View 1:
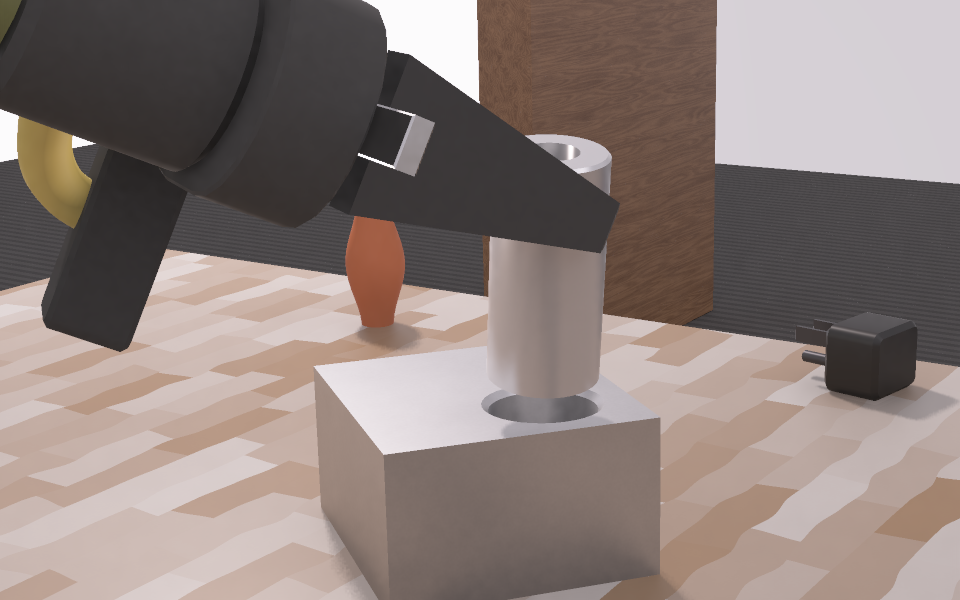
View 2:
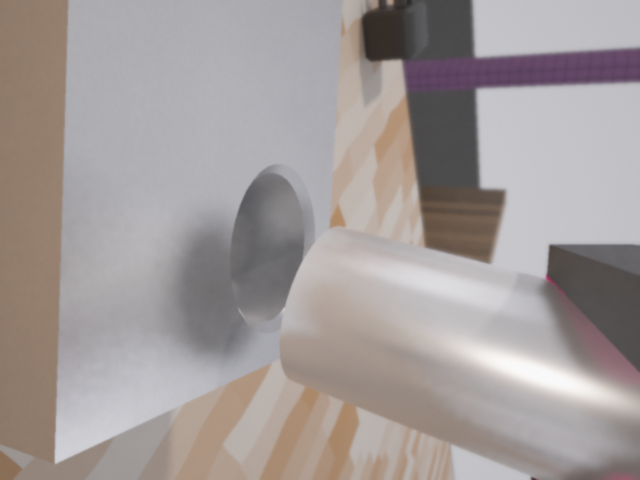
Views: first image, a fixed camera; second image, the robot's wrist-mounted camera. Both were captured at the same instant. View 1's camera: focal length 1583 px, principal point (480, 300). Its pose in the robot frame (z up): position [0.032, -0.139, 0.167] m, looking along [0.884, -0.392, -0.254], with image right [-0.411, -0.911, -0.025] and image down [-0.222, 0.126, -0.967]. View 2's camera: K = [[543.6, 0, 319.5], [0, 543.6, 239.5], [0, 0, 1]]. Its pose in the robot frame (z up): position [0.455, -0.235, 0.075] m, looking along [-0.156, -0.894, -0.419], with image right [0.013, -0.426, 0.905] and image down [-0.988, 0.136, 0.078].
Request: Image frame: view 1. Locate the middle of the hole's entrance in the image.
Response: (542, 402)
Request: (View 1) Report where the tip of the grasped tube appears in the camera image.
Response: (542, 372)
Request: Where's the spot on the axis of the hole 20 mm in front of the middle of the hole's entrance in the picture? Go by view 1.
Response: (542, 338)
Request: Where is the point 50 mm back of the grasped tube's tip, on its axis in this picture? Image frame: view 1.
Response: (549, 210)
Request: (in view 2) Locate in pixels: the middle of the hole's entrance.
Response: (278, 248)
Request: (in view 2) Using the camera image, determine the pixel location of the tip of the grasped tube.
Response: (321, 304)
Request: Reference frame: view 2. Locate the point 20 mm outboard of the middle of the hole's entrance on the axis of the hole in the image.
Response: (364, 257)
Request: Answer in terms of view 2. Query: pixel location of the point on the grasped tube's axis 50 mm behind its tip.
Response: (587, 390)
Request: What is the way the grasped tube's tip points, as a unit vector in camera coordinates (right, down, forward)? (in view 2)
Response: [-0.88, -0.24, 0.41]
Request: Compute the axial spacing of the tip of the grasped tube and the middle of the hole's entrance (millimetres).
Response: 12.8 mm
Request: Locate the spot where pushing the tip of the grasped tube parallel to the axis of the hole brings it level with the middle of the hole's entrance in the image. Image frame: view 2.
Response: (267, 296)
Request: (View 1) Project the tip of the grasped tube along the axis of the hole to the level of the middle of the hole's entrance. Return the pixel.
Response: (543, 414)
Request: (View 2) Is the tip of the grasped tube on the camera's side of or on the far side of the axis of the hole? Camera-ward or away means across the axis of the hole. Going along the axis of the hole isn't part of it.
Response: Camera's side
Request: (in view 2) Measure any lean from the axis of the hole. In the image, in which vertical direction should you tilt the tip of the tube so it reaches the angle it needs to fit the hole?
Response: Down
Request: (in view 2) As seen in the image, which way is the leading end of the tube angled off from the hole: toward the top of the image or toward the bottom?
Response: top
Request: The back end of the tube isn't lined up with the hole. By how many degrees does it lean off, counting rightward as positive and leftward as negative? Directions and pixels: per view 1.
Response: +3°
